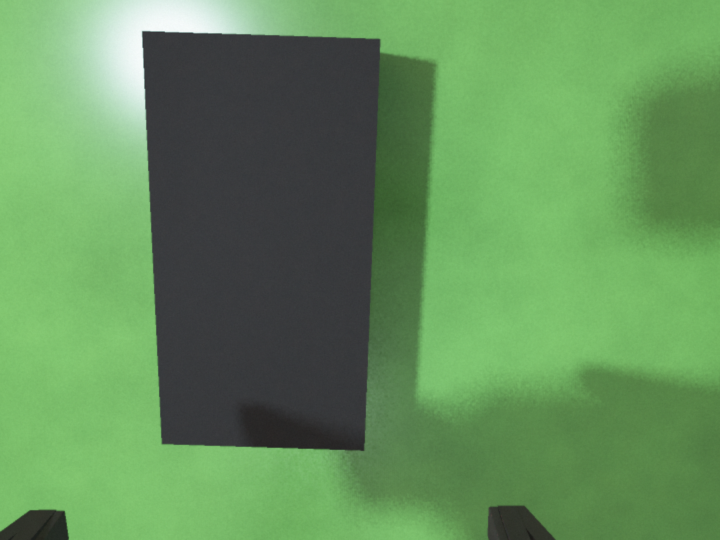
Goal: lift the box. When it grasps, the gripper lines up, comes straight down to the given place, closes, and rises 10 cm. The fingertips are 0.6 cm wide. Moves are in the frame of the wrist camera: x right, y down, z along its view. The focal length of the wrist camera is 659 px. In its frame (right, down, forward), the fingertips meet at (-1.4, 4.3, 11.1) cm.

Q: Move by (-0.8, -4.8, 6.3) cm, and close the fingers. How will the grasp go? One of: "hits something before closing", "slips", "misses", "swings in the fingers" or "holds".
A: holds
